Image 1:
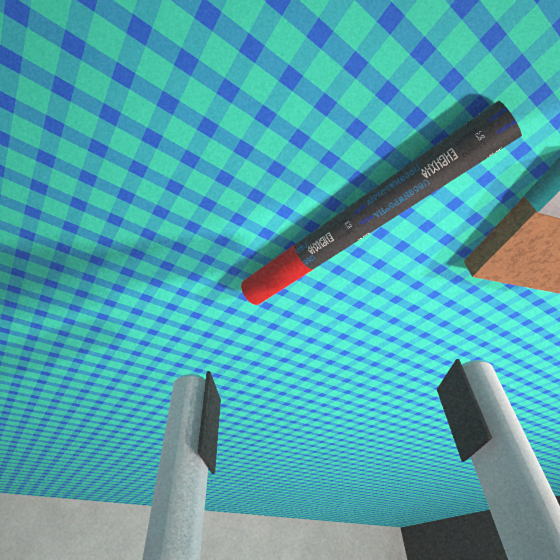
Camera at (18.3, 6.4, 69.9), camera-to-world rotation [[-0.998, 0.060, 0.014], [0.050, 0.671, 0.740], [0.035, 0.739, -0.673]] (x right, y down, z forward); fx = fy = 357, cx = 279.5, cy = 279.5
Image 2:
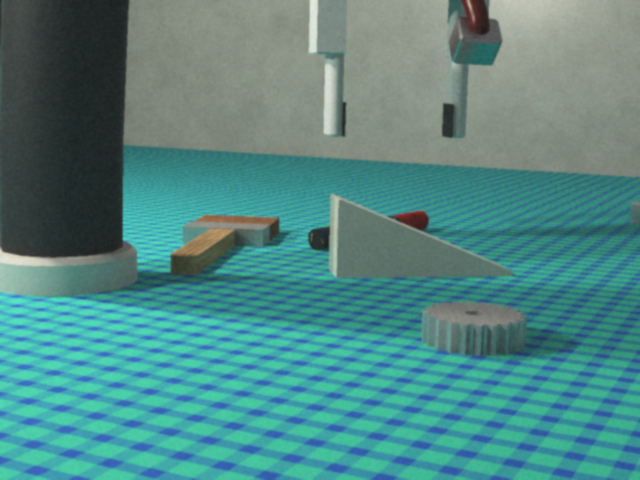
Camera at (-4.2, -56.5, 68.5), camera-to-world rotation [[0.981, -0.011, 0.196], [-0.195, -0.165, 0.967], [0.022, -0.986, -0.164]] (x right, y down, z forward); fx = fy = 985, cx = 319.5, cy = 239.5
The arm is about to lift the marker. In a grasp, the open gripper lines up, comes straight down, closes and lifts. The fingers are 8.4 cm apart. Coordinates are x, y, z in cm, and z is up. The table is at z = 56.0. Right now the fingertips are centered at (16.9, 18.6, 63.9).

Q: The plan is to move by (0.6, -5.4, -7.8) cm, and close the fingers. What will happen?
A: A finger hits the marker on the way in.
